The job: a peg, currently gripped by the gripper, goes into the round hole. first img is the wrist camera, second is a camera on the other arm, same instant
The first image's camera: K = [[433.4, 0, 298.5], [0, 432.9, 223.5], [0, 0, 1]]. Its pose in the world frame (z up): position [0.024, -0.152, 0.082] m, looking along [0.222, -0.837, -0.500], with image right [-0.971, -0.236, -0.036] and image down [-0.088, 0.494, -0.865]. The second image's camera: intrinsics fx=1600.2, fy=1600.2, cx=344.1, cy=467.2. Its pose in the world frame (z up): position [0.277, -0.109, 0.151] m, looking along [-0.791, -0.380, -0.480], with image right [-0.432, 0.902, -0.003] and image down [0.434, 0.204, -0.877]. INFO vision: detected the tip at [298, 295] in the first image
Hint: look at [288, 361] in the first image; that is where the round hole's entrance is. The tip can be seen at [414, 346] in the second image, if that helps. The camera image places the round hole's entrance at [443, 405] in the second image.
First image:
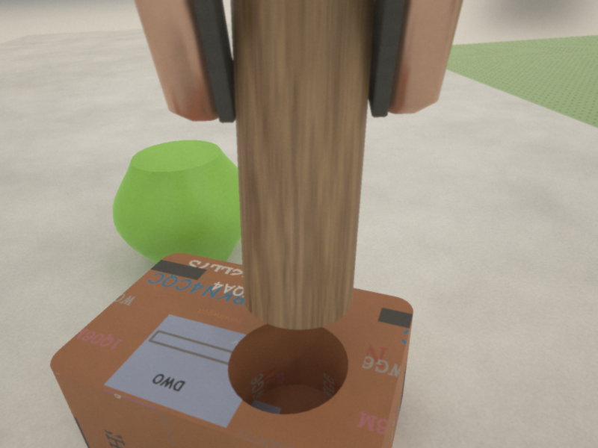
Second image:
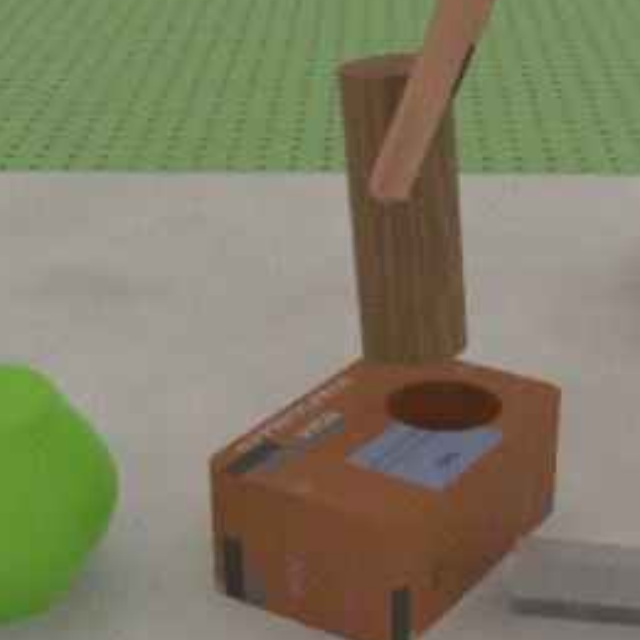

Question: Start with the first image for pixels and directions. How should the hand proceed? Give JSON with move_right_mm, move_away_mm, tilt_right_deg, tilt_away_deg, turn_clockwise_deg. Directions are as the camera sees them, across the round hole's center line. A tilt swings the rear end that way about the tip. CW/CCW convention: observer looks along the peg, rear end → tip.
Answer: {"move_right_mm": -2.4, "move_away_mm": -5.6, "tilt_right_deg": -3, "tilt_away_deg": -5, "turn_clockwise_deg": 0}
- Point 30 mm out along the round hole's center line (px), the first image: [277, 207]
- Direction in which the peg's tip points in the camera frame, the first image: [-0.01, 0.91, 0.42]
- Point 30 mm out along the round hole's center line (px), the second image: [448, 245]
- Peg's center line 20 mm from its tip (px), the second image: [406, 236]
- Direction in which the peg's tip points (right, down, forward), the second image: [0.09, 0.91, 0.42]
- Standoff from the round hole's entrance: 10 mm
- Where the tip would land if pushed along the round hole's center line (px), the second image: [413, 397]
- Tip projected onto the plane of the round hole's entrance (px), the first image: [300, 337]
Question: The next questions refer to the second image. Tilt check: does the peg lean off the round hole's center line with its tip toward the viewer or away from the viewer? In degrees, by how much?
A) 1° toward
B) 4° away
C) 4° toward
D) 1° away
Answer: C
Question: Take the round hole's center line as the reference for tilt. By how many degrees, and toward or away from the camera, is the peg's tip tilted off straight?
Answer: 4 degrees, toward the camera.
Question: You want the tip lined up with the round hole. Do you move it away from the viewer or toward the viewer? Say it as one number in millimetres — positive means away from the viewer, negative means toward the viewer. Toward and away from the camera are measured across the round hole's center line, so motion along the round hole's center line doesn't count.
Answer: -3
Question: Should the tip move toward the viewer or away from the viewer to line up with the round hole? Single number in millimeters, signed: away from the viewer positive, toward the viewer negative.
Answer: -3
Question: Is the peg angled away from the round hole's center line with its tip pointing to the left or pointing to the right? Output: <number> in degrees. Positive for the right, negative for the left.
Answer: 5
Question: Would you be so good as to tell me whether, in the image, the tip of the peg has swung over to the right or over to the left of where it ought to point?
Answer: It has swung 5° over to the right.
